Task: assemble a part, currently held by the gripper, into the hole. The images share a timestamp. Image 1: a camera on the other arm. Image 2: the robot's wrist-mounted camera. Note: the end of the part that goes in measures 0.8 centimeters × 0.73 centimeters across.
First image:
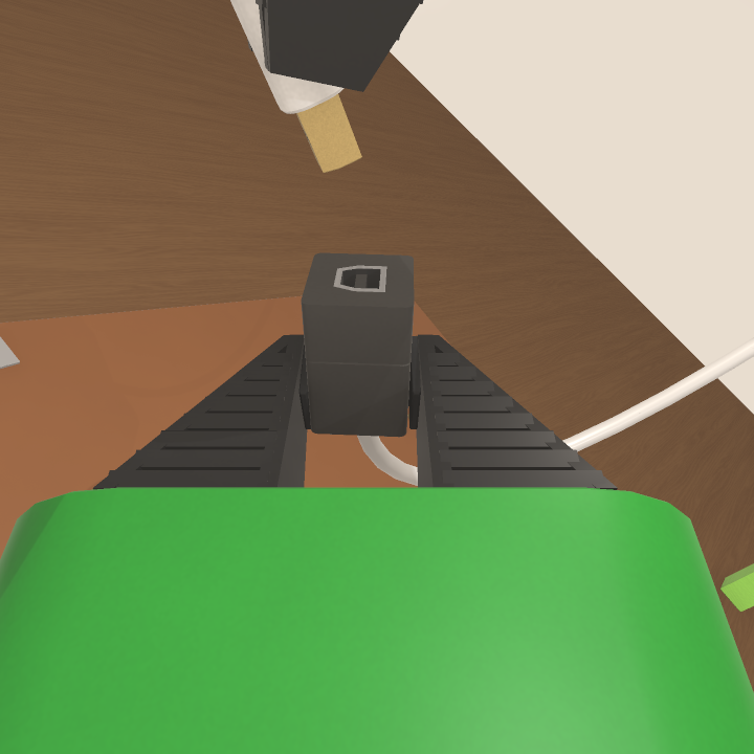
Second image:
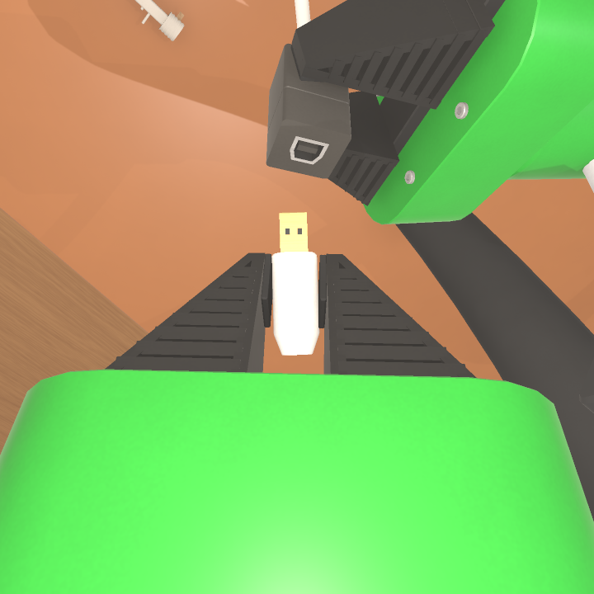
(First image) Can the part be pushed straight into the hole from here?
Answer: No. Swing the part's rear end 20 degrees right and 7 degrees away from the camera, pivoting on its leading end. Roll it 18 degrees clockwise, as seen from its rear end. Shift the part 0.37 cm right and 0.35 cm toward the camera. Then push it straight in.
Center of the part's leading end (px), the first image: (338, 159)
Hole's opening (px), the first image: (360, 278)
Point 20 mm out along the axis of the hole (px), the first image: (360, 177)
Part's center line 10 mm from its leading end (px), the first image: (316, 105)
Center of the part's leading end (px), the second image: (292, 215)
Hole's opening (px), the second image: (307, 151)
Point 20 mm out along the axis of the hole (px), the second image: (307, 203)
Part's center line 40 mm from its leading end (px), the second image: (297, 349)
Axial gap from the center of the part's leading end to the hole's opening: 2.21 cm
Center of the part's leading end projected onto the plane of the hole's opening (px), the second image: (293, 157)
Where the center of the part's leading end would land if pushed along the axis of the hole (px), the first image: (341, 270)
